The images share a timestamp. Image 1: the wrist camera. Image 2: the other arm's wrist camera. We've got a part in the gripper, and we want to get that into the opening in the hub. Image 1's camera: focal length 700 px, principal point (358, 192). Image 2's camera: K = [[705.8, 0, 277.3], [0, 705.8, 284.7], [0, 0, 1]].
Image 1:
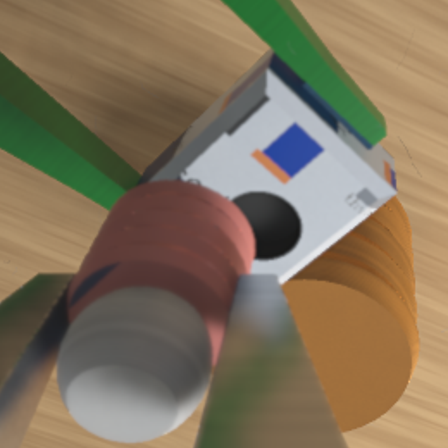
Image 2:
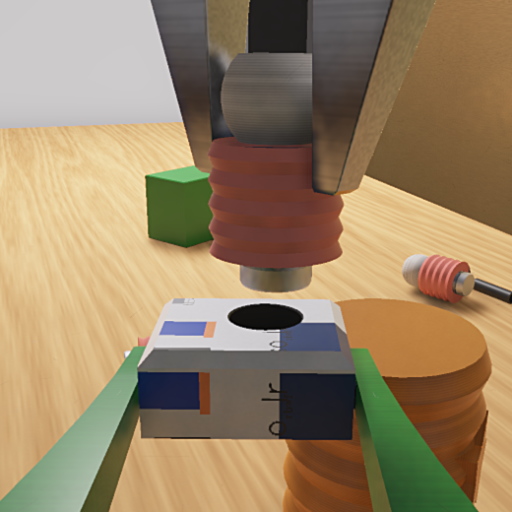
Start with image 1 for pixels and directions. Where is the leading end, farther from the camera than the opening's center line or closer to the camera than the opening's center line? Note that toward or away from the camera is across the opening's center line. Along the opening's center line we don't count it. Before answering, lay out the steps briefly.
Image 1: leading end at (187, 223), opening at (260, 226)
Image 2: leading end at (275, 282), opening at (265, 316)
Let g be the gap along the axis, d the offset away from image 1's camera, and s the offset to the right in image 1
s ≈ -11.9 mm
In image 1 it looks 1.9 mm out along the axis: 0.56 g + 0.83 d + 0.07 s = 1.9
In image 2 it looks 5.9 mm out along the axis: 0.93 g + 0.16 d + 0.32 s = 5.9
Solving: g = 11.2 mm, d = -4.2 mm
=> closer
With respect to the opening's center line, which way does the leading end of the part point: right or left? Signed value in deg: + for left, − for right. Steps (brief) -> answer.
Leading end at (187, 223)
30 mm back along its center line: (139, 357)
If it were straight, that would be at (135, 355)
The difference has a component of 4.7 px right
At about 8.36 px/mm, that's 4.7 / 8.36 = 0.6 mm
Its back end leans asin(0.6 / 30) = 1° that way, so its leading end points left
=> 1
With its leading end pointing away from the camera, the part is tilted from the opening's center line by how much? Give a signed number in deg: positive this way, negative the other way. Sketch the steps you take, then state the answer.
Leading end at (187, 223)
30 mm back along its center line: (139, 357)
If it were straight, that would be at (135, 355)
The difference has a component of 1.3 px farther from the camera
At about 5.93 px/mm, that's 1.3 / 5.93 = 0.2 mm
Its back end leans asin(0.2 / 30) = 0° that way
=> 0
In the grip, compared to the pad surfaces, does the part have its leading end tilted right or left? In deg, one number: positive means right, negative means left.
-1
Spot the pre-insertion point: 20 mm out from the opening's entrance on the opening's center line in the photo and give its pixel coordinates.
(245, 297)
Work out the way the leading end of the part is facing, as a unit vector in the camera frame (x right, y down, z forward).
[-0.01, -0.51, 0.86]
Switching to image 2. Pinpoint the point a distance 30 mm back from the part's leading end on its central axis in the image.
(277, 103)
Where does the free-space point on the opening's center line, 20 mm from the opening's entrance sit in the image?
(266, 215)
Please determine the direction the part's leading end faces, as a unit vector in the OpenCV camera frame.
[-0.01, 0.96, 0.29]
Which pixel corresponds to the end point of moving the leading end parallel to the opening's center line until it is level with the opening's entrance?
(275, 341)
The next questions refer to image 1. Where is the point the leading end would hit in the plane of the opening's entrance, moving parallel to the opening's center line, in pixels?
(200, 189)
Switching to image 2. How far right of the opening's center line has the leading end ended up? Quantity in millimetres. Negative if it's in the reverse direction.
1.8
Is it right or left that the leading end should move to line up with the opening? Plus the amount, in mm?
left, 1.8 mm
